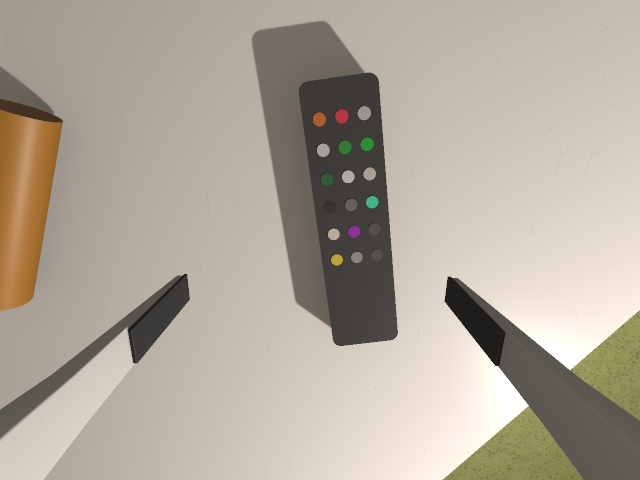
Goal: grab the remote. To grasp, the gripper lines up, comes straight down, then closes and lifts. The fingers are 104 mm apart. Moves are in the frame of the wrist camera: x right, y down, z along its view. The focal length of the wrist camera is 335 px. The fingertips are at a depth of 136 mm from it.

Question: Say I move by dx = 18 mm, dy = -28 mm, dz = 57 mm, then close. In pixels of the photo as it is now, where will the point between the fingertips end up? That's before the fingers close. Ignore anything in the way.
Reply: (349, 224)

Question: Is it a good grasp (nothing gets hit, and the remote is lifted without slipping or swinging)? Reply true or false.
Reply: false
